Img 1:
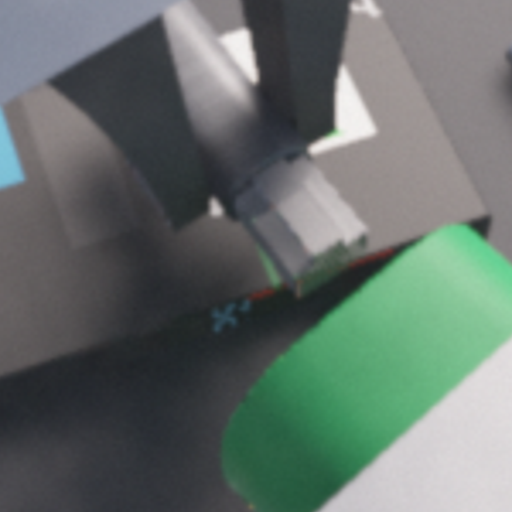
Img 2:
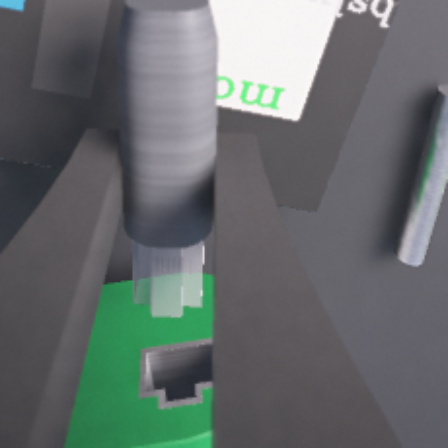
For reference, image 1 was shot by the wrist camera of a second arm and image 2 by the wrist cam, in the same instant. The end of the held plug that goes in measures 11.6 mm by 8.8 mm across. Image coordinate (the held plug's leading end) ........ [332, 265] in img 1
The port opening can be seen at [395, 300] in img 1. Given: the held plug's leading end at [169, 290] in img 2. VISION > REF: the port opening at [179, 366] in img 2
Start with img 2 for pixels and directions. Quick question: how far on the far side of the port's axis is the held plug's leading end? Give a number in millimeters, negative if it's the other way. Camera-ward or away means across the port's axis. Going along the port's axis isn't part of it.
+6

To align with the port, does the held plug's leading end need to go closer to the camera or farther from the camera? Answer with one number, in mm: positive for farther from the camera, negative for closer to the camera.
-6

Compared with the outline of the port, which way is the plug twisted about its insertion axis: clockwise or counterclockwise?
It's twisted clockwise.

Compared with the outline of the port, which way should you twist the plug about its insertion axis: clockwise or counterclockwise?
Twist it counterclockwise.

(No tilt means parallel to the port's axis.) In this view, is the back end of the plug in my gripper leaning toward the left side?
No
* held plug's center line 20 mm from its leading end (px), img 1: [251, 162]
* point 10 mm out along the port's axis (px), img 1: [341, 250]
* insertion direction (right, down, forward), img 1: [0.68, 0.64, -0.34]
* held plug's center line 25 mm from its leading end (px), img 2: [168, 171]
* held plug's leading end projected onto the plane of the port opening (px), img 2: [178, 336]
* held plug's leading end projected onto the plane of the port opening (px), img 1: [392, 321]

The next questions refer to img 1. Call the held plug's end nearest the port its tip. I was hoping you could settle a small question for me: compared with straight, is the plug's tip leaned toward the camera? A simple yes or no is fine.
Yes
